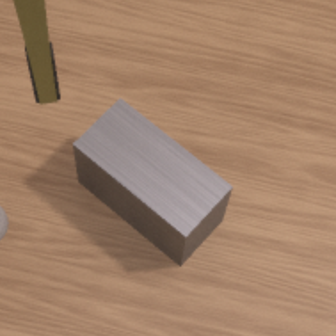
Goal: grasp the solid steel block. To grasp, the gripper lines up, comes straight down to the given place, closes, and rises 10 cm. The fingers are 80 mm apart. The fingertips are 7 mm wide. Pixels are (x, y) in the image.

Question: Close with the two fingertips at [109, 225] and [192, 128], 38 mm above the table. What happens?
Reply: It's held firmly, and lifts cleanly.
